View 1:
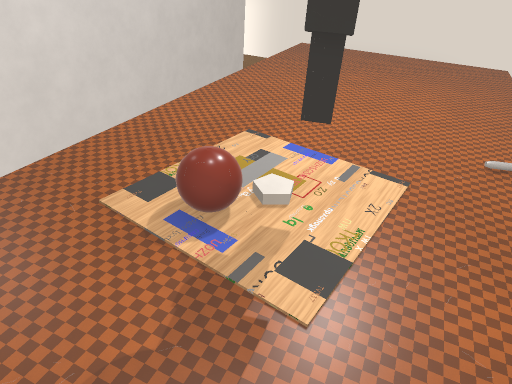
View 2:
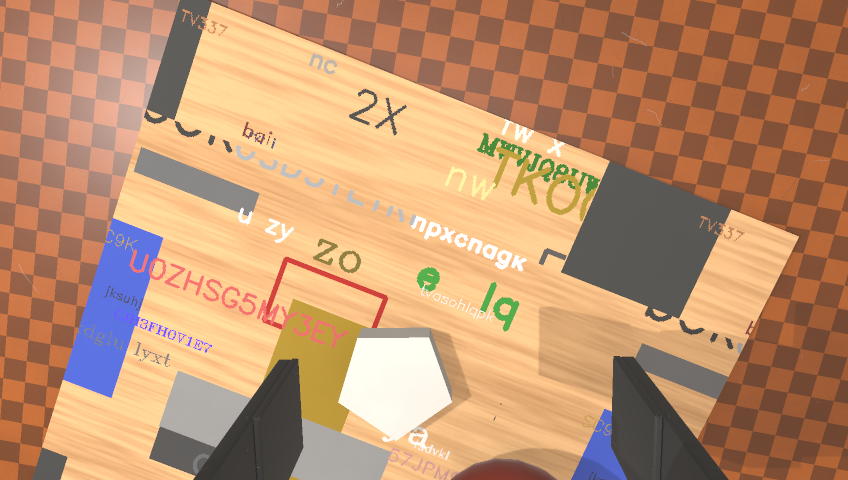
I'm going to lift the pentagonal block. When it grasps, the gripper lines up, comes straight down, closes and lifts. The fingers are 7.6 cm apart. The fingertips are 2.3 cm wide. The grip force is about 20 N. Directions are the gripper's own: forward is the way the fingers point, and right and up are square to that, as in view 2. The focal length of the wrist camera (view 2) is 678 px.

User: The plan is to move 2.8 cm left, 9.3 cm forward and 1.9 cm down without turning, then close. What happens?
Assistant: The fingers miss it, and close on air.

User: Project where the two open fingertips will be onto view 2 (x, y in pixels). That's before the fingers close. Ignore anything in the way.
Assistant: [285, 352] and [480, 350]

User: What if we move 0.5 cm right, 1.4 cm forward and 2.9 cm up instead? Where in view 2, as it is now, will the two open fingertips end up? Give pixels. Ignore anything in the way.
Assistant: [326, 277] and [621, 272]

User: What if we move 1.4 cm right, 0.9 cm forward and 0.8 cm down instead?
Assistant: [361, 419] and [656, 417]
